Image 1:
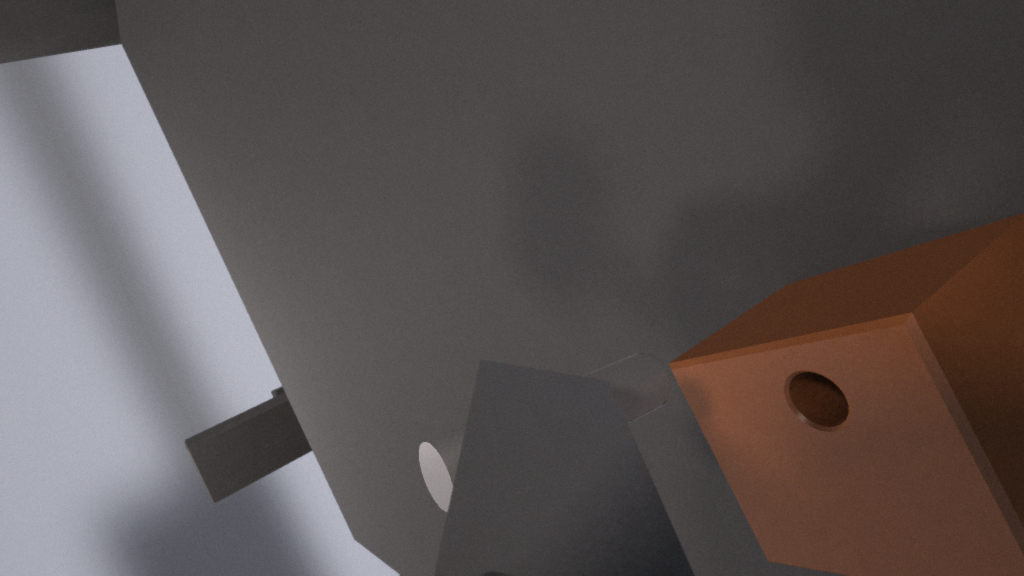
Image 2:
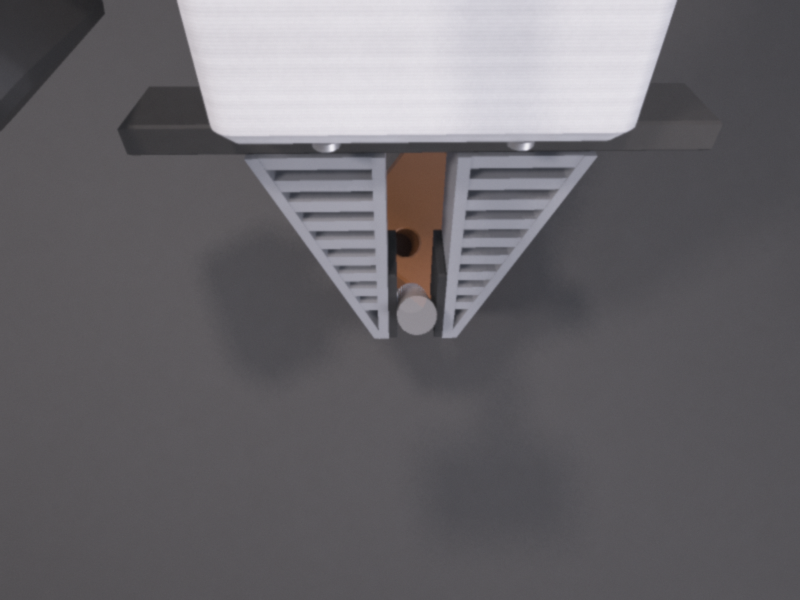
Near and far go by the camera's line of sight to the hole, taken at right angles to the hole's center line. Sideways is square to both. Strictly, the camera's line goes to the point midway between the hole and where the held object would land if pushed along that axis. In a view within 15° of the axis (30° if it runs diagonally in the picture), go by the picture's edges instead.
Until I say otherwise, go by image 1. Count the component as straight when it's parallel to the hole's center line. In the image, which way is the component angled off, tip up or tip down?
Tip down

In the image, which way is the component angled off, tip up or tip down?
Tip down

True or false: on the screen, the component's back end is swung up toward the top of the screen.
True

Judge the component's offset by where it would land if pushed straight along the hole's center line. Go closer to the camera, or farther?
Closer.

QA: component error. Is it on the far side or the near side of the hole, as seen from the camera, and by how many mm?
Far side, 4 mm

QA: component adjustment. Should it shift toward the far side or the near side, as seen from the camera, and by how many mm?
Near side, 4 mm

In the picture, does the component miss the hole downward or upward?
It misses upward in the picture.

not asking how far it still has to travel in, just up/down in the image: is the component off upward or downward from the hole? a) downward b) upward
b

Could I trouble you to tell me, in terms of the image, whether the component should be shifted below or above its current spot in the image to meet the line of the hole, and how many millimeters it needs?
Below, 18 mm

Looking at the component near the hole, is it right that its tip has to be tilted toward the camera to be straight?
Yes

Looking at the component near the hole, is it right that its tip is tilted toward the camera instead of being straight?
No

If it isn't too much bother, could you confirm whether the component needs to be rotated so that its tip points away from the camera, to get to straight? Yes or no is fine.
No
